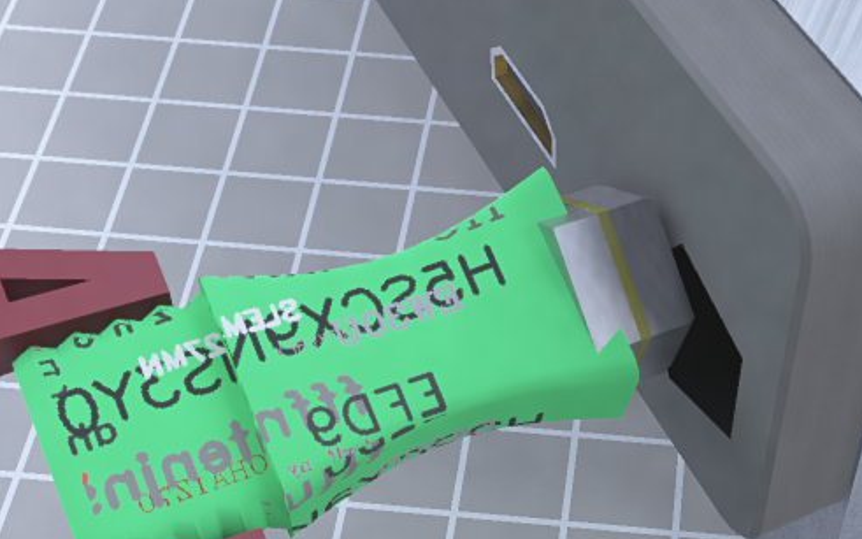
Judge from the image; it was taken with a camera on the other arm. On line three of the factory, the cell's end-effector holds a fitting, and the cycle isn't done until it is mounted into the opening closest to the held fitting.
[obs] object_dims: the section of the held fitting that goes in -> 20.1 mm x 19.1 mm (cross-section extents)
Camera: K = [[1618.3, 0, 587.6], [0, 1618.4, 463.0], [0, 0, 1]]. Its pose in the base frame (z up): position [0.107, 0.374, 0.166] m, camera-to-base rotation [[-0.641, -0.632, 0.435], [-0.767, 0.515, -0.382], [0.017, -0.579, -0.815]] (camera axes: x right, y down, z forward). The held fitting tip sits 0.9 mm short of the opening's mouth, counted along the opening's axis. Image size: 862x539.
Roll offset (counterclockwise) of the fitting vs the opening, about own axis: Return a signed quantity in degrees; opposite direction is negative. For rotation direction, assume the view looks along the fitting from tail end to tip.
-18
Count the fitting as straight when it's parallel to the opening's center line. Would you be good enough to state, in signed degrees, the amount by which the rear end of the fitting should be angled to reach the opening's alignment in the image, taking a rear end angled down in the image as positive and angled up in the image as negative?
+2°
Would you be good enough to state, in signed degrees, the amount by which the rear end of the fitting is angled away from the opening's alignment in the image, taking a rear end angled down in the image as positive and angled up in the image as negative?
-2°
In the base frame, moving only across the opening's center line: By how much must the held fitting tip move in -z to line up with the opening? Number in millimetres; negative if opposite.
+2.5
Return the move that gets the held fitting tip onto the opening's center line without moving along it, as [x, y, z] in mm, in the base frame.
[-7.4, 1.7, -2.5]
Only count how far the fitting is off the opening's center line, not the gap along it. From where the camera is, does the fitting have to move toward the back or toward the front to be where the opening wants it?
front
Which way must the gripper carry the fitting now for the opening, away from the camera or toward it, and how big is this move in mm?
Toward the camera, 2.4 mm.
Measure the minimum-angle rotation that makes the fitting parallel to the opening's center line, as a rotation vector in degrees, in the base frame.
[0, 0, 2]
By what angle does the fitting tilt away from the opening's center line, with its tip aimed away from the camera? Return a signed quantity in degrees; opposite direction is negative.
-1
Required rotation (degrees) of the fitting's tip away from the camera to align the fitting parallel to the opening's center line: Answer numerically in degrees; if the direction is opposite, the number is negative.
+1
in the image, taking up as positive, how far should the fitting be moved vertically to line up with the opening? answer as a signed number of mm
-7.6 mm
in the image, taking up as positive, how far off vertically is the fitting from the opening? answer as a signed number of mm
+7.6 mm
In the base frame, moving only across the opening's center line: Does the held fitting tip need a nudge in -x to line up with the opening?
Yes
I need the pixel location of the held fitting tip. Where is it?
[648, 271]
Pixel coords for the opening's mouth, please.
[691, 337]
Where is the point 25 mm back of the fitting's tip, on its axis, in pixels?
[413, 352]
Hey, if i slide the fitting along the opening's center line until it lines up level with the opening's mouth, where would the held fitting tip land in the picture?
[656, 268]
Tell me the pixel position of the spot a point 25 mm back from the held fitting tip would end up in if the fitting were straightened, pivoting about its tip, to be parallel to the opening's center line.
[417, 358]
